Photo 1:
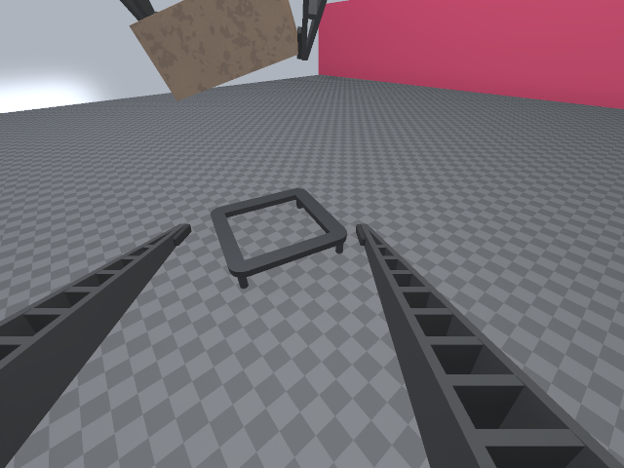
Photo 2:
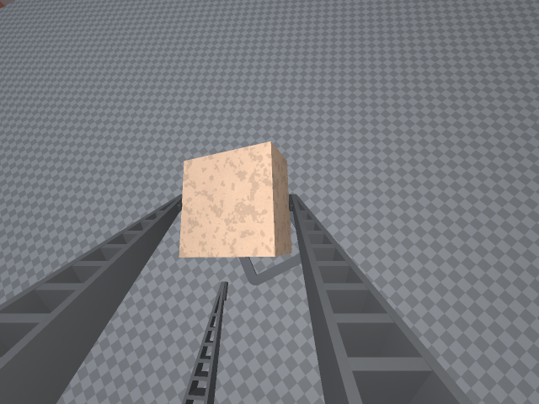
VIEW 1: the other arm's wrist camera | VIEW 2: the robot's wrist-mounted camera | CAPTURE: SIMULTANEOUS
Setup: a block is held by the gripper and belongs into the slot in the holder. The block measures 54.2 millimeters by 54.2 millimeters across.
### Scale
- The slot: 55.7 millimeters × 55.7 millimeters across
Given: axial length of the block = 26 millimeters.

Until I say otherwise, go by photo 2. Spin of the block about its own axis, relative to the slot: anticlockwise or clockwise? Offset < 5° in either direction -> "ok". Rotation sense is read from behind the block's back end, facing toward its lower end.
clockwise
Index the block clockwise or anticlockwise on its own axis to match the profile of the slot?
anticlockwise
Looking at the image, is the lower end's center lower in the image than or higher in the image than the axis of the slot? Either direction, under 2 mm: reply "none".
higher
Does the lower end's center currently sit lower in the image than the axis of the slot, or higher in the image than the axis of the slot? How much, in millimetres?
higher, 4 mm
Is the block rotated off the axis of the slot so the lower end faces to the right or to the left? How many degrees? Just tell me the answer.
right, 16°
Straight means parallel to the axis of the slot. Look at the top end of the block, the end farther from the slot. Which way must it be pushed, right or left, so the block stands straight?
Right
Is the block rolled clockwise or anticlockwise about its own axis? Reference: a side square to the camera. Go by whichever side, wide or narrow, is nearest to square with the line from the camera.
anticlockwise
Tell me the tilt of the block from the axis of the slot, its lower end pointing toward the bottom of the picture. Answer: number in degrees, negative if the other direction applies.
-7
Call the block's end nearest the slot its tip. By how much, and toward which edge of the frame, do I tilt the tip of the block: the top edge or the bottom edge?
7° toward the bottom edge
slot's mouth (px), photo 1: (274, 222)
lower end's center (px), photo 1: (244, 63)
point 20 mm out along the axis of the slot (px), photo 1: (270, 196)
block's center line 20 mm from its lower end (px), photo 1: (222, 11)
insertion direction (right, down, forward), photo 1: [0.02, 0.80, 0.61]
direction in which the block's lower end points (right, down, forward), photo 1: [0.30, 0.67, 0.68]
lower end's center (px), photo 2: (247, 209)
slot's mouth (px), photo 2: (269, 236)
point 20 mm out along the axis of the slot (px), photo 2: (267, 233)
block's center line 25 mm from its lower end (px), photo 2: (224, 202)
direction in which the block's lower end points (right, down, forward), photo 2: [0.38, 0.17, 0.91]
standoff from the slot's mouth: 90 mm
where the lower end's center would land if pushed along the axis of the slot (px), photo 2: (265, 233)
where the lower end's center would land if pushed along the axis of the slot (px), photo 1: (268, 219)
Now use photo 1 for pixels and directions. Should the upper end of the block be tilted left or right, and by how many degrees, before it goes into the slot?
Right, 17 degrees
